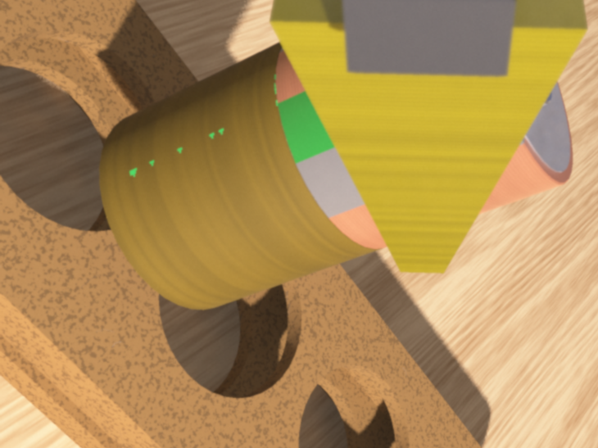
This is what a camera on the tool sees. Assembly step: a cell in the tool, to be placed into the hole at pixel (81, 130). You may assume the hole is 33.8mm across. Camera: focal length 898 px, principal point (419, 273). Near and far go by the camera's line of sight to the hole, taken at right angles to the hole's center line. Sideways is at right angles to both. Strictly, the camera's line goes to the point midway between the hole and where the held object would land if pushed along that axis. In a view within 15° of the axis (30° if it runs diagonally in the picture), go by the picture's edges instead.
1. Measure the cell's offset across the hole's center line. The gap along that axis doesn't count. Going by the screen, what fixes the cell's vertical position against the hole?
Bring it higher
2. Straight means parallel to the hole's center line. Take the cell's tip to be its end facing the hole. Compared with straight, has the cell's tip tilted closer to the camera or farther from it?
Closer to the camera.
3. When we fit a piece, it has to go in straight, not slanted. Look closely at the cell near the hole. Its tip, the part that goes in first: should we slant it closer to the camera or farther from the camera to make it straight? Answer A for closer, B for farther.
B
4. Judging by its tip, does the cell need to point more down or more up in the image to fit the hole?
up
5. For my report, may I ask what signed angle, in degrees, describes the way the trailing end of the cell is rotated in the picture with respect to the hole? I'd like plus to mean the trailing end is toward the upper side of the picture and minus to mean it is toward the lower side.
+2°
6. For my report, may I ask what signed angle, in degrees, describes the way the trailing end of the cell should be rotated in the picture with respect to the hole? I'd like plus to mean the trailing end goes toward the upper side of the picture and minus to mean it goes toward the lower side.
-2°
